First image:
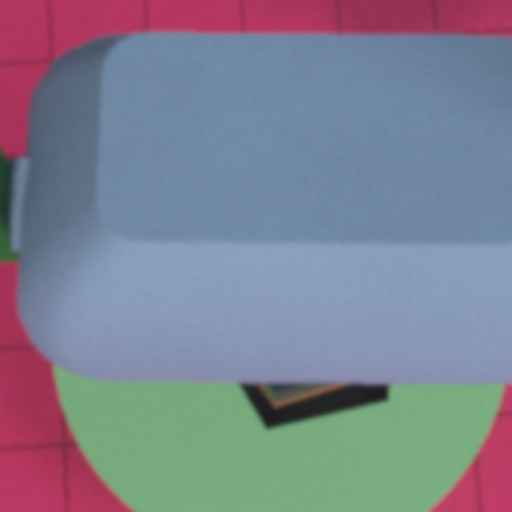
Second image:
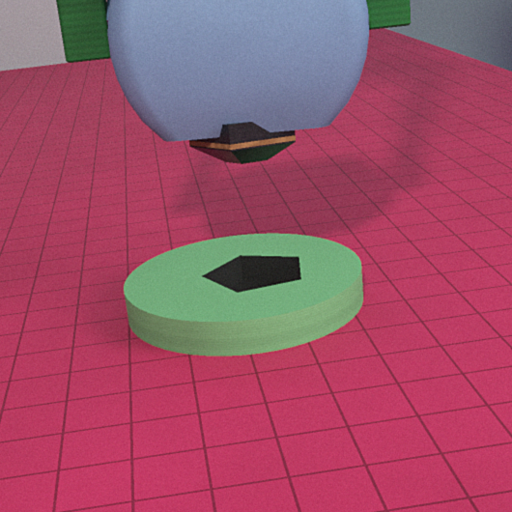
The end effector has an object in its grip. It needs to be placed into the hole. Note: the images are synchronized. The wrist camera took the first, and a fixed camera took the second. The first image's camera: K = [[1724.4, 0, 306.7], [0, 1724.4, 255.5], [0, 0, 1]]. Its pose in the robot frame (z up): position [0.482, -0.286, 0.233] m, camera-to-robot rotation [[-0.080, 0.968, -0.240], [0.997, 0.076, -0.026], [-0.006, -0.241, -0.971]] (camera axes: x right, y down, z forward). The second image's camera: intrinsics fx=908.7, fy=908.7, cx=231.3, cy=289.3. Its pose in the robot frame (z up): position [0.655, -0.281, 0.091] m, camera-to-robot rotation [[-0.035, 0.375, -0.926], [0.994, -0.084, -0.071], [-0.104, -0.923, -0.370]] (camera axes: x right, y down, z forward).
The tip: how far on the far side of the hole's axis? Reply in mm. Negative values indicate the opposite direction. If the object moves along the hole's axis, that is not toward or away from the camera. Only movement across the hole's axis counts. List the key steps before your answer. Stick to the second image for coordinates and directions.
Tip at (248, 159), hole at (255, 271)
Gap along the axis ≈ 29.9 mm
Pushed straight in, it lands at (259, 275)
Its miss has a component of 4.0 px nearer to the camera
Scale that way ≈ 1.4 px/mm
Offset = 4.0 / 1.4 = 2.9 mm
Final answer: -2.9
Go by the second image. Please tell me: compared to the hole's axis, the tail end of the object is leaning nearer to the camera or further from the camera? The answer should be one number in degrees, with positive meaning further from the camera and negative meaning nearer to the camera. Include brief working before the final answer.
If it were straight, the object would be seen about 76° from end-on
It's seen about 81° from end-on
Its tail end leans 81 - 76 = 5° further from the camera, so its tip points nearer to the camera
Final answer: 5
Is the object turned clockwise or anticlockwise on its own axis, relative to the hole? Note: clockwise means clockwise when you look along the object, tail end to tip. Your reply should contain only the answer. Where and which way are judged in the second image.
anticlockwise
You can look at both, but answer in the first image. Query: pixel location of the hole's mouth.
(307, 332)
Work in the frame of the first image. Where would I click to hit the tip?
(312, 306)
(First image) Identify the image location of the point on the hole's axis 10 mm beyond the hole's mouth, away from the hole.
(307, 317)
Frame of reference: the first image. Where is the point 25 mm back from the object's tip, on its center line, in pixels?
(316, 236)
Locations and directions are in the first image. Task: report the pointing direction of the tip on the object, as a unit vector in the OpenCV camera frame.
[-0.01, 0.31, 0.95]
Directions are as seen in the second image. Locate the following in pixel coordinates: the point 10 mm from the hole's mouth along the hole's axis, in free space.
(252, 234)
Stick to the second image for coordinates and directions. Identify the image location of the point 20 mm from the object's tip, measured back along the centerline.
(240, 75)
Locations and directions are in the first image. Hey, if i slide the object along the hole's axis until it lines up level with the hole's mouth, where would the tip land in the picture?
(313, 354)
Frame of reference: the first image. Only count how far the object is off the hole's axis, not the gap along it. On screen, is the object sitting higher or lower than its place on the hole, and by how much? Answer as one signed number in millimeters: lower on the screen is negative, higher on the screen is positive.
-2.9 mm
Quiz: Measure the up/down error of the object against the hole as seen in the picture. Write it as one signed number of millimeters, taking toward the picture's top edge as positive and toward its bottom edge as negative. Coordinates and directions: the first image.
-2.9 mm
